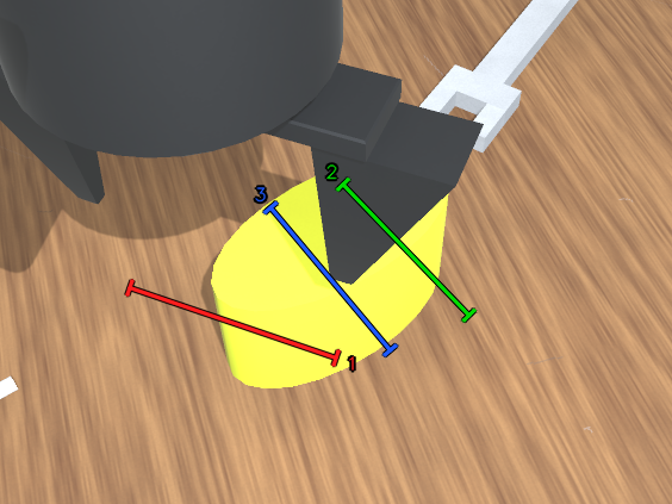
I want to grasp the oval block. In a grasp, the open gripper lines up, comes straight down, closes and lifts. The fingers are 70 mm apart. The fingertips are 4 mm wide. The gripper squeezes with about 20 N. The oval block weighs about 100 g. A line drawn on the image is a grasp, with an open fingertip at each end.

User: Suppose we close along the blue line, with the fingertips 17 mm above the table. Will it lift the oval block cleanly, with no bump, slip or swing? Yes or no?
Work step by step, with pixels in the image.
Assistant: Open fingertips: (270, 207) and (390, 350)
Way in: clear.
The fingers overlap it by 26 mm from their tips.
Width at the pads: 41 mm
Once gripped, the pads press on it head-on.
Weight: about 100 g
Center of mass: (335, 270), 1 mm horizontally from the middle of where it's gripped
The pads can hold that.
Answer: Yes
